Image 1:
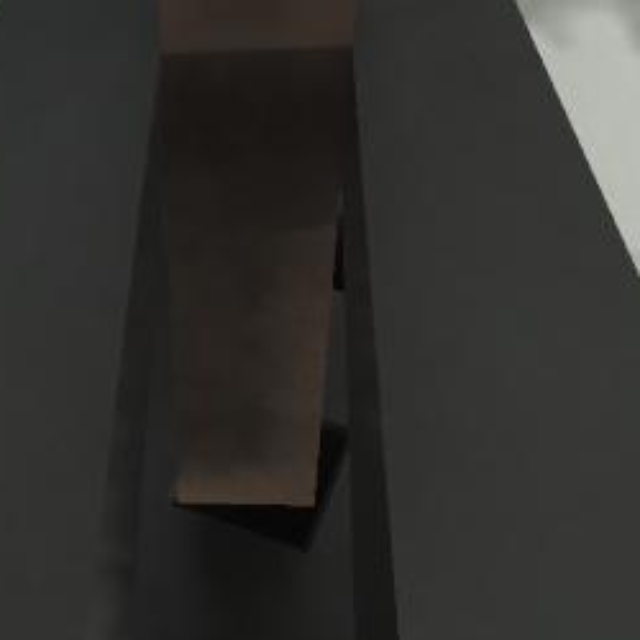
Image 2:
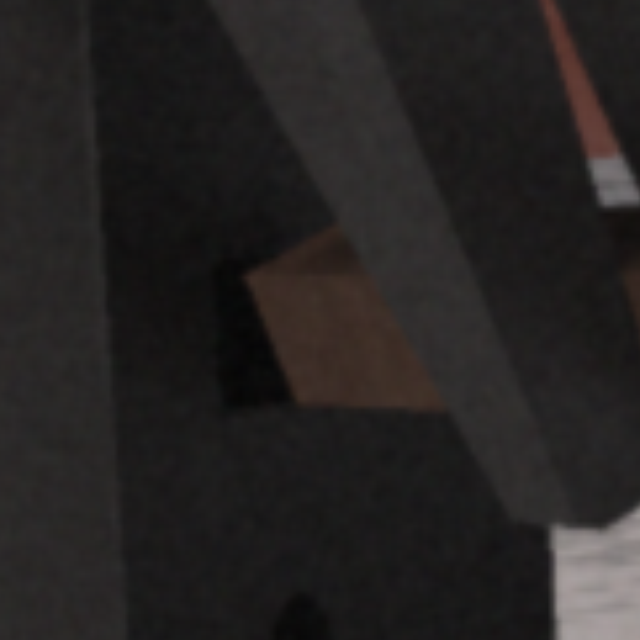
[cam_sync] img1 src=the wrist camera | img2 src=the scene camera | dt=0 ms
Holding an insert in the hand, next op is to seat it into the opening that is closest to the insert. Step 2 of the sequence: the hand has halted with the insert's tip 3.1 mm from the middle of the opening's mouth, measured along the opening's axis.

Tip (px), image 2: [324, 308]
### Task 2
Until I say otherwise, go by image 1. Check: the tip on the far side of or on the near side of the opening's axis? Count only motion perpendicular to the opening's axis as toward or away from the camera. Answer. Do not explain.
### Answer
Near side
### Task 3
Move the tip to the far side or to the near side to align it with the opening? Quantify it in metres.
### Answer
0.0009 m to the far side
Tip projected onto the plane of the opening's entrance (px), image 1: [246, 478]
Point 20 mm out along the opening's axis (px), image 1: [270, 223]
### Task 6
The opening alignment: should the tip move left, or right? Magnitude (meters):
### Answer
0.0009 m right
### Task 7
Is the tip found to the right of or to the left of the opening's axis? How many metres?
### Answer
0.0009 m left
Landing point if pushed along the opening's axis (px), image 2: [292, 305]
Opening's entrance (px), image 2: [285, 329]
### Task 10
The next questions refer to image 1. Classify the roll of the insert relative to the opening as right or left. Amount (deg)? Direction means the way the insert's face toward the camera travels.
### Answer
20° right
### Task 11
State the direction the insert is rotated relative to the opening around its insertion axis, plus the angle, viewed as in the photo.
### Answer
counterclockwise, 20°
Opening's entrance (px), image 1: [262, 464]
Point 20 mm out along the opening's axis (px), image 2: [503, 350]
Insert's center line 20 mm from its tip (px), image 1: [252, 207]
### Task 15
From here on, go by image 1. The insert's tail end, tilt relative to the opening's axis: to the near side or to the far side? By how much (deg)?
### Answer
3° to the near side
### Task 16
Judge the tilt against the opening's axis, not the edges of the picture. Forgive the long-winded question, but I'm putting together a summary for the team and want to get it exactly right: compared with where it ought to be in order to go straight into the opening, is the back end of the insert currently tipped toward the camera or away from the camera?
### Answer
Toward
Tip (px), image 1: [247, 446]
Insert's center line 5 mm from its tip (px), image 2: [375, 308]
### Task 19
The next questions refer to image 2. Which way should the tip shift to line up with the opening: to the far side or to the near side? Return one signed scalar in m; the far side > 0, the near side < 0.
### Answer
-0.0003
